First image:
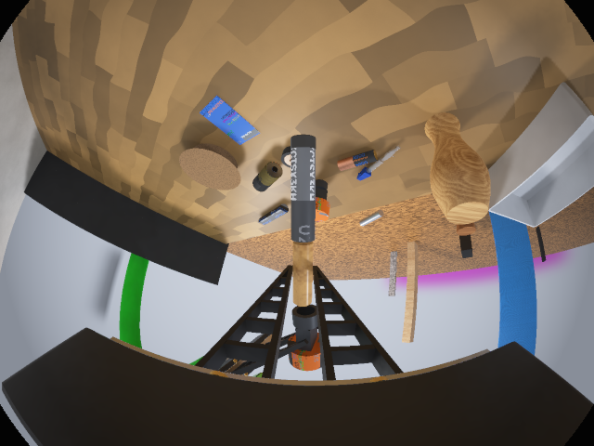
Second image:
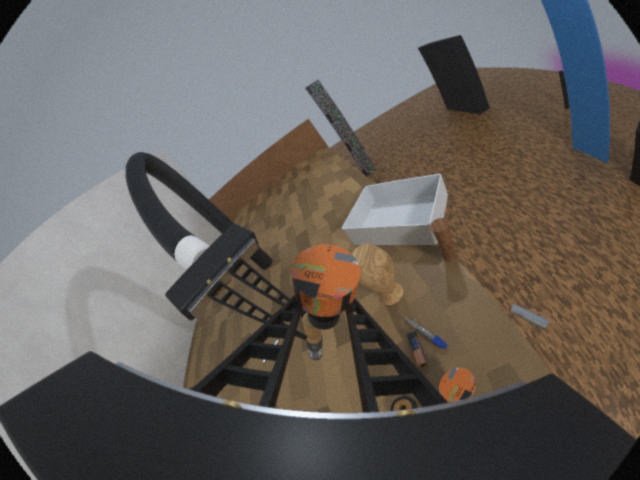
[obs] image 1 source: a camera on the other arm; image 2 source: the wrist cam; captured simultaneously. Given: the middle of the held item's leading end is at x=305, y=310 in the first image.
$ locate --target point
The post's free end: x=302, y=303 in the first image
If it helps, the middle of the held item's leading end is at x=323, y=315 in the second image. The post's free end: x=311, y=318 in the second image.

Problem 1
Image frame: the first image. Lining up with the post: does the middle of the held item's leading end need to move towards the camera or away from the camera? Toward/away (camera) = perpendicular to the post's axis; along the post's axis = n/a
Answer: towards
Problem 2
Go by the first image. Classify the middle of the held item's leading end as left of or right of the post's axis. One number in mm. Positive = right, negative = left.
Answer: 3
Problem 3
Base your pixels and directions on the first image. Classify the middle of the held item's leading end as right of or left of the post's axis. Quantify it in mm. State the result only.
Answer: right, 3 mm
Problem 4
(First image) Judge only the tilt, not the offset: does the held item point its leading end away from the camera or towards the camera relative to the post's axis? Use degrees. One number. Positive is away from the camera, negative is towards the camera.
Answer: 1
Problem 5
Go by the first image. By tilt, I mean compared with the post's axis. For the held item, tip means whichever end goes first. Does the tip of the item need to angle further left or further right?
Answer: Further right
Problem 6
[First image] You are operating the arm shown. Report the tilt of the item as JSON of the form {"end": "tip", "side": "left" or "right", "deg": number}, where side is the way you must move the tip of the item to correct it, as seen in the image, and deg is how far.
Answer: {"end": "tip", "side": "right", "deg": 4}
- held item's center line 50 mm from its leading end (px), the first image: x=308, y=353
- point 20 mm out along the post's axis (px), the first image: x=302, y=323
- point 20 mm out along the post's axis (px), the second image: x=310, y=308
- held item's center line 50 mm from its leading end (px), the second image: x=325, y=275
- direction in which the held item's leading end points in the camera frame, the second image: [-0.01, 0.71, 0.71]
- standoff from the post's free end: 12 mm
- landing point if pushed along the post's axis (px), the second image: x=323, y=321
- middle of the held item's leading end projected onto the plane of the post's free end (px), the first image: x=306, y=297
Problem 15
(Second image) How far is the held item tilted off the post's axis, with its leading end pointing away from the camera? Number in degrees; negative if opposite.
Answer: -4
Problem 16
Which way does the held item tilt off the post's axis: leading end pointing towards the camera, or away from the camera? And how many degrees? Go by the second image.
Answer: towards, 4°
